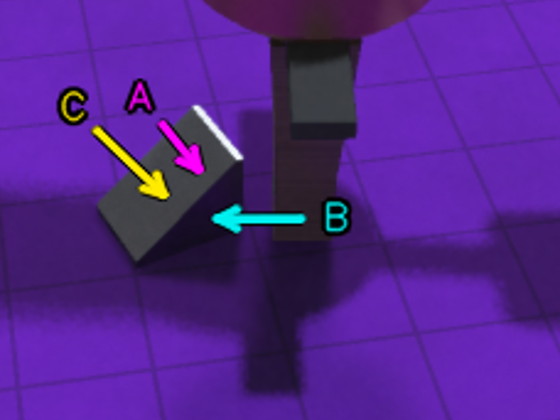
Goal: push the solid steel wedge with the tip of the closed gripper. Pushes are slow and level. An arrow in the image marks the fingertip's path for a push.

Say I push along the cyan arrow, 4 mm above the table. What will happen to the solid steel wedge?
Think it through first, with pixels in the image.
The push goes from [301, 218] to [217, 218].
In the image, it goes mostly left.
The center of mass is at [182, 191]. Projected to the push's height, it's at [182, 205].
The push's line passes below the center of mass.
Pushing left, below the center of mass, turns it clockwise.
Answer: It slides, and turns clockwise by about 20° (seen from above).
